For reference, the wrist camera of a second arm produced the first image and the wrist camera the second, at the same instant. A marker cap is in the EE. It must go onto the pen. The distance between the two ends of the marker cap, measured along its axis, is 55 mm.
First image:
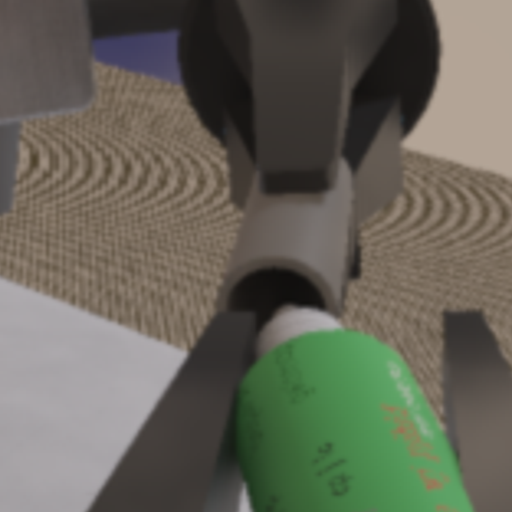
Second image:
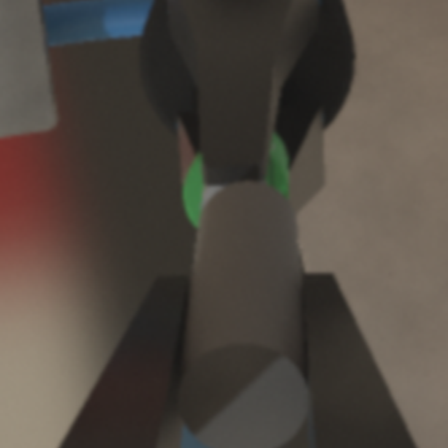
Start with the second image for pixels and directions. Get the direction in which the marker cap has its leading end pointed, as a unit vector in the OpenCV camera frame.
[0.00, -0.38, 0.93]

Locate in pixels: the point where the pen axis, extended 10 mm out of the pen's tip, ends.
[228, 228]

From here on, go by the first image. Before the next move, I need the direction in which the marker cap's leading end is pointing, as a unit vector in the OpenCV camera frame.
[-0.02, 0.30, -0.95]

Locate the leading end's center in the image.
[275, 314]

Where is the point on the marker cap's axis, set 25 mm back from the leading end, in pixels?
[290, 248]

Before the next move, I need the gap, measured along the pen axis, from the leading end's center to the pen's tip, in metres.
0.010

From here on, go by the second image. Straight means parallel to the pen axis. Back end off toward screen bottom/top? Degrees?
Toward screen bottom, 13.5°

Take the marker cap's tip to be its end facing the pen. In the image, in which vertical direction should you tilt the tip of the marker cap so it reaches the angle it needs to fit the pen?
Down

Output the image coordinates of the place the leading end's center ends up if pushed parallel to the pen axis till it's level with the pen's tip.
[249, 216]

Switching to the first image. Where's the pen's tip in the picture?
[288, 320]

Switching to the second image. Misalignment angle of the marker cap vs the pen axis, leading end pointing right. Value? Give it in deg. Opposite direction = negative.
-0.7

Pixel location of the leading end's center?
[248, 226]

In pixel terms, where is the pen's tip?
[230, 218]

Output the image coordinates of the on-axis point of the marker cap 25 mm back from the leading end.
[246, 294]

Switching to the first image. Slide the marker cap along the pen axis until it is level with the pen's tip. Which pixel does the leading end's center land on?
[287, 344]
